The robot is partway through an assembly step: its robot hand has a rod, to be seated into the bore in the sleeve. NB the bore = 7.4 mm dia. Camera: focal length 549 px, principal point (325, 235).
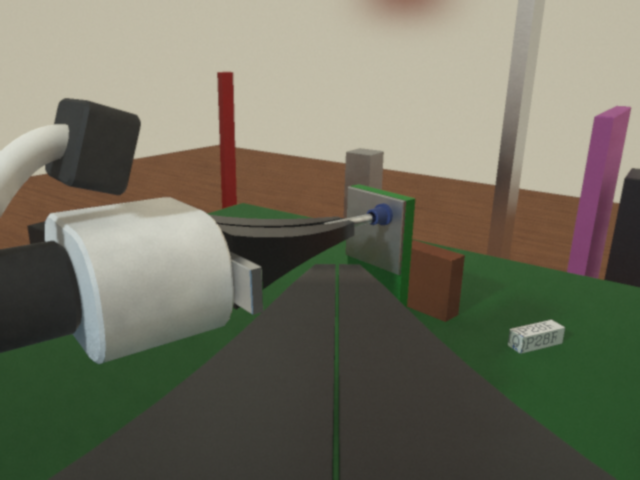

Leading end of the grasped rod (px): (369, 218)
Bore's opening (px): (371, 217)
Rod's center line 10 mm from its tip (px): (357, 221)
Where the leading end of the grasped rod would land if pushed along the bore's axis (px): (371, 218)
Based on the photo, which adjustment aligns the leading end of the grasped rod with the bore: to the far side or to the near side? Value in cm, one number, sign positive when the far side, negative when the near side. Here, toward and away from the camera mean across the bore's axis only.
-0.1
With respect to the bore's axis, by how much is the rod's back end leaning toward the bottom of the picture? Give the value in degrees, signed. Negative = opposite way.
-2
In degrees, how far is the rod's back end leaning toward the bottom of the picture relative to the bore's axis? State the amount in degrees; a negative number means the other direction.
-2
